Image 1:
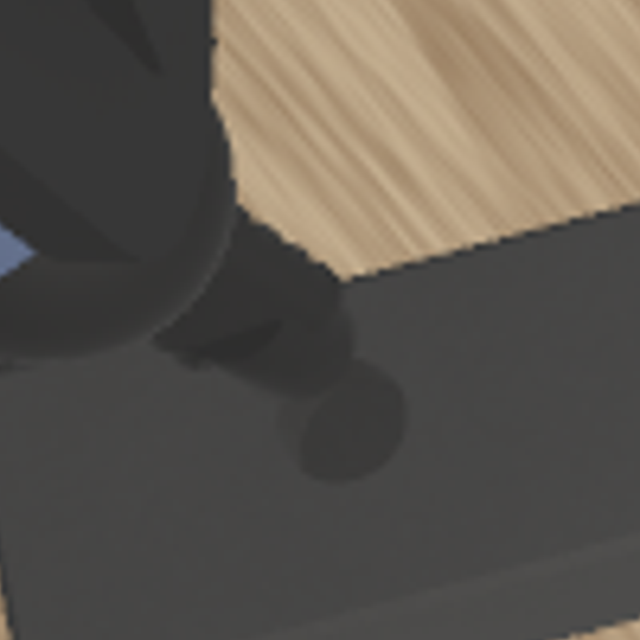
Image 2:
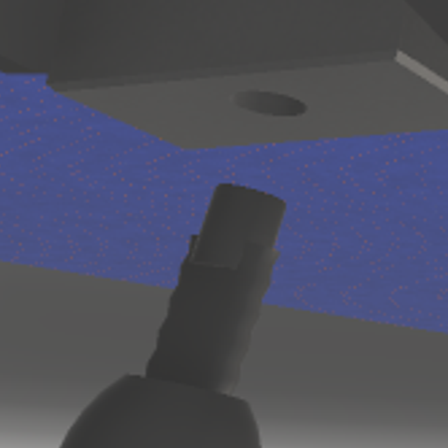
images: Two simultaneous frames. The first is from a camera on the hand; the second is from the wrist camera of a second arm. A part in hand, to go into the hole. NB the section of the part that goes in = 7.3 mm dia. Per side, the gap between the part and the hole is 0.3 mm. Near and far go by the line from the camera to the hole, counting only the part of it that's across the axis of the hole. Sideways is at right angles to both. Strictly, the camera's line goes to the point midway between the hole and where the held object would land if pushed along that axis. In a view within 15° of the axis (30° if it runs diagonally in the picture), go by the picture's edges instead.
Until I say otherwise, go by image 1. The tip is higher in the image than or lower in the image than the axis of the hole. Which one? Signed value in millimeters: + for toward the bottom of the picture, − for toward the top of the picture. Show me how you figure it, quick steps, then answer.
Tip at (298,343), hole at (341,419)
Gap along the axis ≈ 10.8 mm
Pushed straight in, it lands at (350,396)
Its miss has a component of 23.7 px toward the top of the picture
Scale that way ≈ 16.12 px/mm
Offset = 23.7 / 16.12 = 1.5 mm
Answer: -1.5
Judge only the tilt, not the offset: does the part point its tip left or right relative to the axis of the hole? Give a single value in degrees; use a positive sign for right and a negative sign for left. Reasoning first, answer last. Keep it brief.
Tip at (298,343)
10 mm back along its center line: (215,290)
If it were straight, that would be at (245,288)
The difference has a component of 30.0 px left
At about 18.58 px/mm, that's 30.0 / 18.58 = 1.6 mm
Its tail end leans asin(1.6 / 10) = 9° that way, so its tip points right
Answer: 9
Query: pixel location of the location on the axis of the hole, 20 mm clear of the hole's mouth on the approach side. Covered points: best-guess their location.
(239,318)
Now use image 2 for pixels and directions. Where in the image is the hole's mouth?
(269,103)
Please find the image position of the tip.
(252,194)
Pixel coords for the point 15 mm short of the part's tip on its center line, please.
(206,332)
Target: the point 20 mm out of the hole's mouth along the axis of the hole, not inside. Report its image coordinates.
(239,283)
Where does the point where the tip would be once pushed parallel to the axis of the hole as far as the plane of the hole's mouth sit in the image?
(267,99)
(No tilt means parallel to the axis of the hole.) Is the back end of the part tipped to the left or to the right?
left
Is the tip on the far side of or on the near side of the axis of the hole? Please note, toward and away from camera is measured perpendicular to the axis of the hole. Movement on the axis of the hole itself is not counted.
near side
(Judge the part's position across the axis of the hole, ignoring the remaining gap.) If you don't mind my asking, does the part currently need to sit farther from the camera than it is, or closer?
farther
